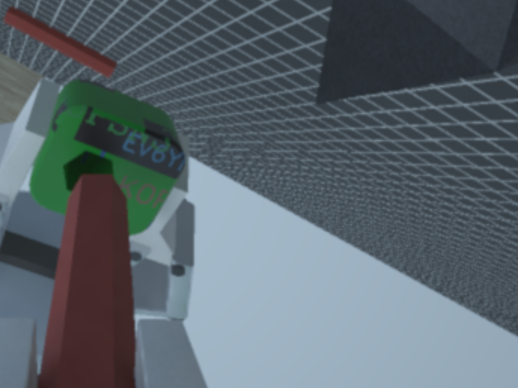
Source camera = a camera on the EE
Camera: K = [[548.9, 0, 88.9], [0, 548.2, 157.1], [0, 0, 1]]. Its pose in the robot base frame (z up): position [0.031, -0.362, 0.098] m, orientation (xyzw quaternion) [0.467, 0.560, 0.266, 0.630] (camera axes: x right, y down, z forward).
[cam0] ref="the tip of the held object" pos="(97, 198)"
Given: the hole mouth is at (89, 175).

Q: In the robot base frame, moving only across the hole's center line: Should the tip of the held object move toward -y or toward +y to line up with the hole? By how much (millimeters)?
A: 1.5 mm -y
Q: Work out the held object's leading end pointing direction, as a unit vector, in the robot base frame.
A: [0.83, -0.39, -0.39]
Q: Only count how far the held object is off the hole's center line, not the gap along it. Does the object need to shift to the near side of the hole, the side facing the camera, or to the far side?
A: far
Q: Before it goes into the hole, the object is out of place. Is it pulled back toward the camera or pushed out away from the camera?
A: Pulled back
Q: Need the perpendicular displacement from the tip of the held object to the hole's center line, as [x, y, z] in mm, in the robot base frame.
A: [0.0, -1.5, 1.4]
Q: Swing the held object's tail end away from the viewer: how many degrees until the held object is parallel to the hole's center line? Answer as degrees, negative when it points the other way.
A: 5.7
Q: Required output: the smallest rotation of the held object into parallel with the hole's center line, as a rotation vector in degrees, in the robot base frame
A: [0, 4, -4]
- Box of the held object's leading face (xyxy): [70, 174, 125, 220]
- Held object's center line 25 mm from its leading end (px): (94, 253)
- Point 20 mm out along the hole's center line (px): (89, 217)
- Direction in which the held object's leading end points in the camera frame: [0.03, -0.36, 0.93]
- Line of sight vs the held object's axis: 25.3°
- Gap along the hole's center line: 12.6 mm
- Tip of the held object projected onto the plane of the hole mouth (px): (96, 172)
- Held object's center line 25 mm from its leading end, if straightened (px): (99, 263)
